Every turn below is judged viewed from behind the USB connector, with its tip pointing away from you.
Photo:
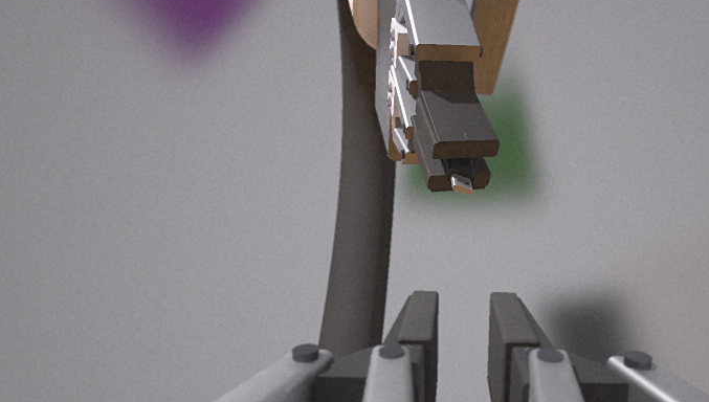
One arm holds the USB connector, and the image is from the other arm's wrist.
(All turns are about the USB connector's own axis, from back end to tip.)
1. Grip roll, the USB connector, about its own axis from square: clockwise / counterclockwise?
counterclockwise

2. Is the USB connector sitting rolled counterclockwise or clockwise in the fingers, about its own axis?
counterclockwise
